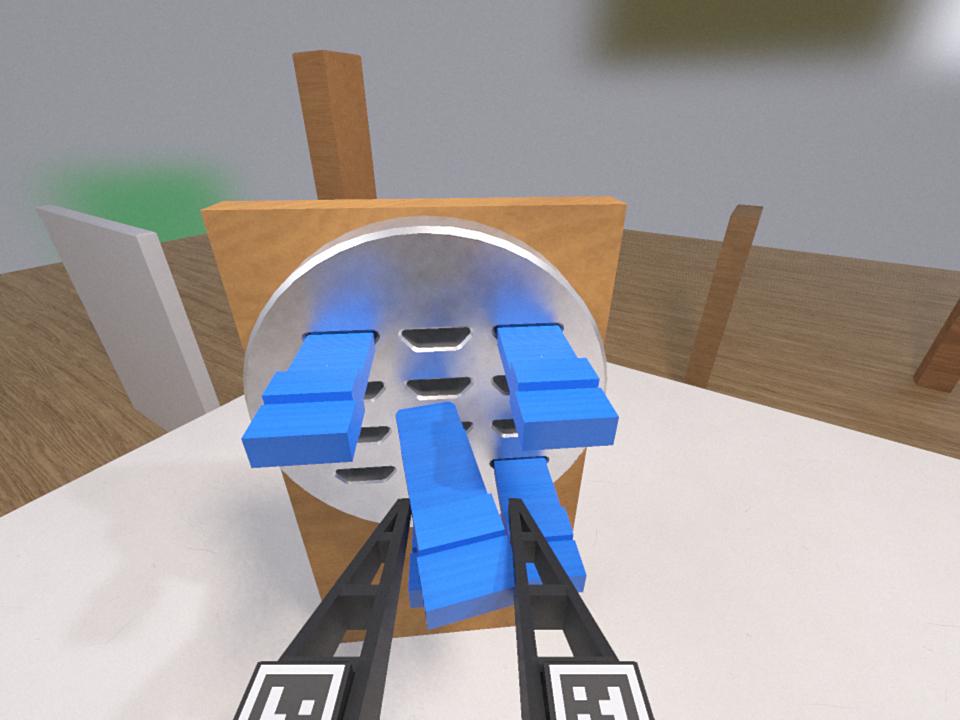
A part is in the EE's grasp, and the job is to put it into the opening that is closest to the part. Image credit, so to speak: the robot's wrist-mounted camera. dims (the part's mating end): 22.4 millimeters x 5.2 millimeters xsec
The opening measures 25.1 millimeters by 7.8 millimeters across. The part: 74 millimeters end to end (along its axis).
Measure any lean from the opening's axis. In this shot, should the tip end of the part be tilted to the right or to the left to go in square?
It should be tilted to the right.
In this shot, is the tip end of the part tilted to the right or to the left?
It's tilted to the left.
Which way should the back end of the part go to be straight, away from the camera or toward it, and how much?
Toward the camera, 5 degrees.
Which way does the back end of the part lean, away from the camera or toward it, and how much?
Away from the camera, 5 degrees.
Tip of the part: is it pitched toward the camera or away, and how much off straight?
Toward, 5°
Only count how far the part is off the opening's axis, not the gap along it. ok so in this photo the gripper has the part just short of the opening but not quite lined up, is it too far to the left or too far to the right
too far to the left
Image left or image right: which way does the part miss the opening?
Image left
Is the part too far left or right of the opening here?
left
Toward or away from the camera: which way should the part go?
Toward the camera
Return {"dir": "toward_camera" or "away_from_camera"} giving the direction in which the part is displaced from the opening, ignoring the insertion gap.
{"dir": "away_from_camera"}
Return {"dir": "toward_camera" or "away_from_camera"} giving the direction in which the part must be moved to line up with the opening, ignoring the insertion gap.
{"dir": "toward_camera"}
